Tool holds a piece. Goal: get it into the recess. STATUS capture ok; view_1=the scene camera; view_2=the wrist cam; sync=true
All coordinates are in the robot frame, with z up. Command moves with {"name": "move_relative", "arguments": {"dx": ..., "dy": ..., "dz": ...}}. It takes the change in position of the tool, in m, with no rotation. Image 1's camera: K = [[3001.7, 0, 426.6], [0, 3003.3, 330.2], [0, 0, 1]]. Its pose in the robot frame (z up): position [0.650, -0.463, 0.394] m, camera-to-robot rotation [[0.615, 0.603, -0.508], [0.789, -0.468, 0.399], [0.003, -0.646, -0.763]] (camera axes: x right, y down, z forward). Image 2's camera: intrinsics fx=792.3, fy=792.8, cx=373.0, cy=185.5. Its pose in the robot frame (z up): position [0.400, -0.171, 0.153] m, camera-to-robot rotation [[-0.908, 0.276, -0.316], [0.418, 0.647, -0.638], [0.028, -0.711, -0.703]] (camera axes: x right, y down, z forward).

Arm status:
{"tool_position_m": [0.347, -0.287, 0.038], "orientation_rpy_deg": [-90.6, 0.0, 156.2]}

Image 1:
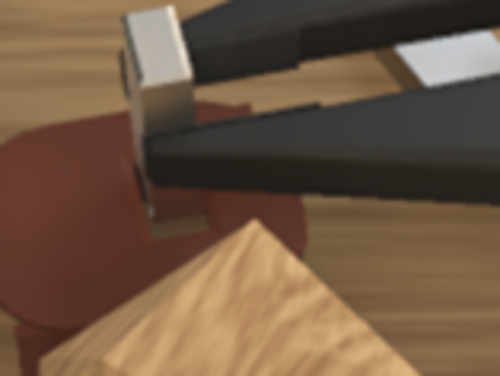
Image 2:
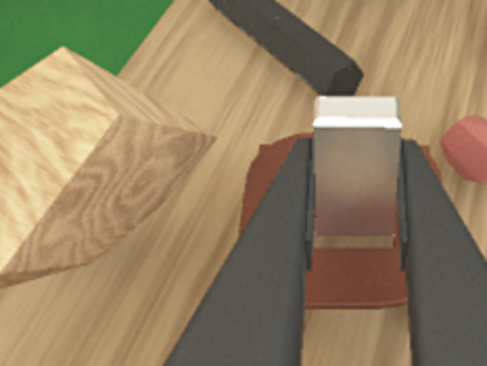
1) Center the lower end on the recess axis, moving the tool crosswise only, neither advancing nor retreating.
{"name": "move_relative", "arguments": {"dx": 0.000, "dy": 0.000, "dz": 0.000}}
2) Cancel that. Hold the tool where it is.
{"name": "move_relative", "arguments": {"dx": 0.000, "dy": 0.000, "dz": 0.000}}
